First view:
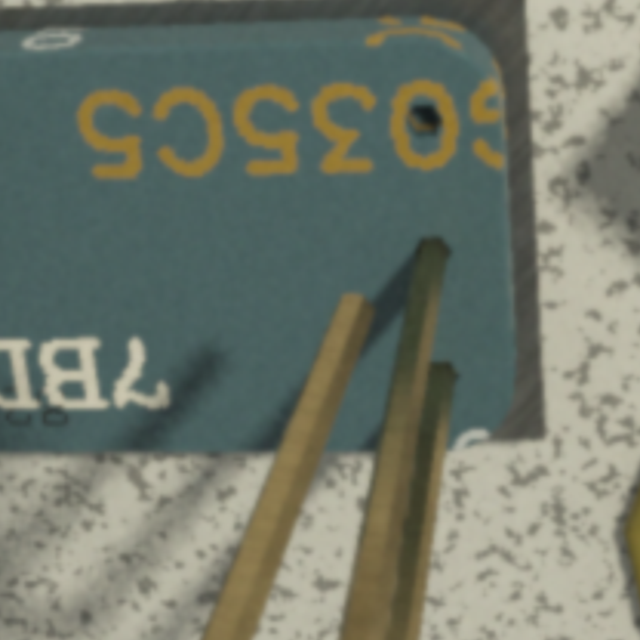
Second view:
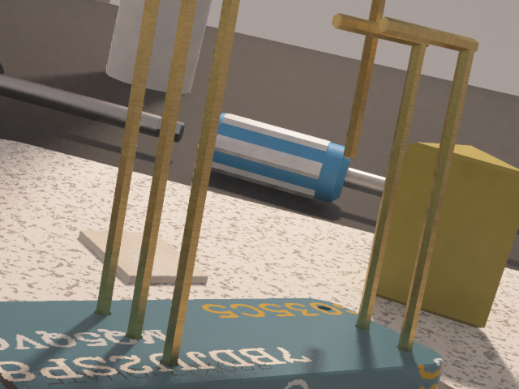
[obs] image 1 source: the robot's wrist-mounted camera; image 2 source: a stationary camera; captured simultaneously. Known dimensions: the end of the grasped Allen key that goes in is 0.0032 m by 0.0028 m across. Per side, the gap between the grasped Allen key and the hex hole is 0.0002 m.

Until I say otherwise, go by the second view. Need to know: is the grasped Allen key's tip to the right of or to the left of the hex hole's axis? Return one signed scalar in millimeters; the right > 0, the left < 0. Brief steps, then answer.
Tip at (349, 157), hex hole at (324, 308)
Gap along the axis ≈ 37.8 mm
Pushed straight in, it lands at (319, 309)
Its miss has a component of 4.5 px to the left
Scale that way ≈ 4.11 px/mm
Offset = 4.5 / 4.11 = 1.1 mm
Final answer: -1.1
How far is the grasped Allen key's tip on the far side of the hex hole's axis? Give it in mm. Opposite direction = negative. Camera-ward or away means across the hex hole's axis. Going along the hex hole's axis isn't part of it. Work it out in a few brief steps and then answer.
The second view: tip at (349, 157), hex hole at (324, 308)
The first view: tip at (355, 308), hex hole at (423, 121)
Let g be the gap along the axis, d the offset away from the second view's camera, and s the offset to the right in the second view
s ≈ -1.1 mm
In the second view it looks 36.1 mm out along the axis: 0.97 g + 0.25 d = 36.1
In the first view it looks 15.2 mm out along the axis: 0.37 g - 0.83 d + 0.41 s = 15.2
Solving: g = 37.7 mm, d = -2.0 mm
Final answer: -2.0
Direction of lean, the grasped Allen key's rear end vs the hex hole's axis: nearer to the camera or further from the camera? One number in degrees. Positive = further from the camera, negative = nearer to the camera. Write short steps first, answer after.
If it were straight, the grasped Allen key would be seen about 86° from end-on
It's seen about 77° from end-on
Its rear end leans 86 - 77 = 9° nearer to the camera, so its tip points further from the camera
Final answer: -9
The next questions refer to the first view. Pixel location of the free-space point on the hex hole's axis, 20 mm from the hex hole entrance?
(404, 205)
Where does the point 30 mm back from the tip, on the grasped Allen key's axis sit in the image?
(252, 573)
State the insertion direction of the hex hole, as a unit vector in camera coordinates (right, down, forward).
[0.13, -0.36, 0.92]
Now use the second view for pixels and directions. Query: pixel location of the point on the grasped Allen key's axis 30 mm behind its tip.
(373, 31)
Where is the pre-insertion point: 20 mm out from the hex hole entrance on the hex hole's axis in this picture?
(340, 229)
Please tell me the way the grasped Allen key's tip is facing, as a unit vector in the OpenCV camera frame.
[-0.15, 0.95, 0.28]
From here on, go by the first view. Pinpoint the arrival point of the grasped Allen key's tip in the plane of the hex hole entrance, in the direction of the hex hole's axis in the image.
(402, 129)
